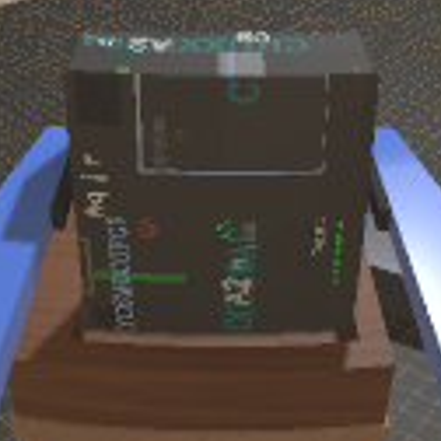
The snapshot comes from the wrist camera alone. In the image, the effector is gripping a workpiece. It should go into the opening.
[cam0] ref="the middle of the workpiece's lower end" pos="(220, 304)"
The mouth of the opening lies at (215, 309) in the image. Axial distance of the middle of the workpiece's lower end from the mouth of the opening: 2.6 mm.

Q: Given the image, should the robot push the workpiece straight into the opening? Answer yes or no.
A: Yes. It's lined up and straight, so push it straight in.
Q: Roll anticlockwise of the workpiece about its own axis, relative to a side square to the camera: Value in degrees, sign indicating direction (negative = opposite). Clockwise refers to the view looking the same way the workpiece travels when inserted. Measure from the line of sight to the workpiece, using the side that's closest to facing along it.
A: 0.2
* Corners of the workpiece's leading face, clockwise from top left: (101, 274), (338, 275), (348, 327), (91, 325)
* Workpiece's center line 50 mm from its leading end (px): (220, 106)
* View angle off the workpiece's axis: 45.4°
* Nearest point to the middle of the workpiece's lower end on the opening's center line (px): (215, 301)
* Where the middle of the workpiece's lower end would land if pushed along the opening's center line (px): (220, 312)
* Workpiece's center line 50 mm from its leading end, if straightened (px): (220, 105)
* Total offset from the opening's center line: 1.3 mm
